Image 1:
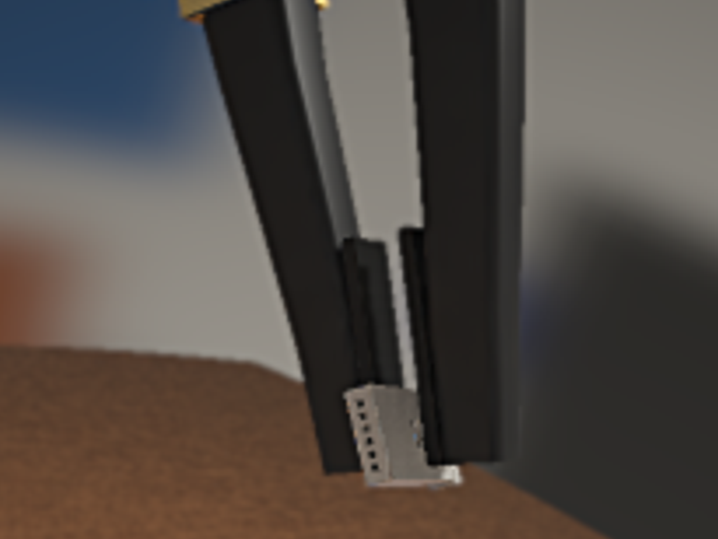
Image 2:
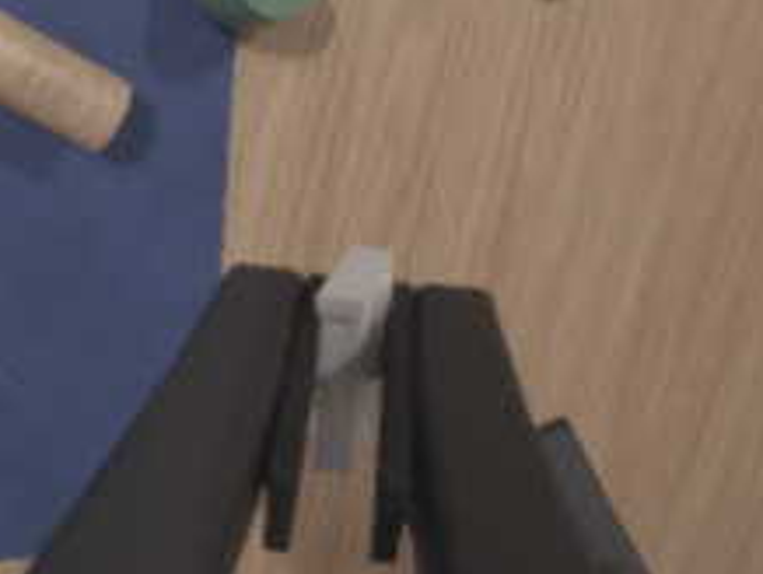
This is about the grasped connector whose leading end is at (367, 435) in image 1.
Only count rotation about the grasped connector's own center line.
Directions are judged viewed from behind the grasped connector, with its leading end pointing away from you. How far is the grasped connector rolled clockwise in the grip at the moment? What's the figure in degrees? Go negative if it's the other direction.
10
